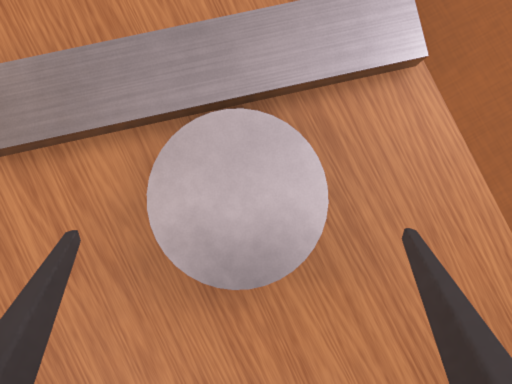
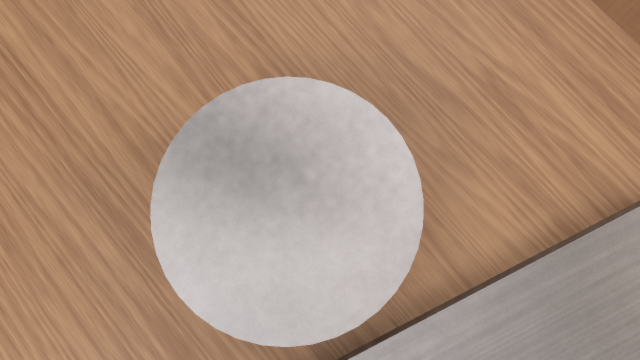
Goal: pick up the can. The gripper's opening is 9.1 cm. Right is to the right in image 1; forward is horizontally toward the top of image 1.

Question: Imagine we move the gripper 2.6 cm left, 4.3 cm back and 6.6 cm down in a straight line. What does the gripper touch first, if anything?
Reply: Nothing
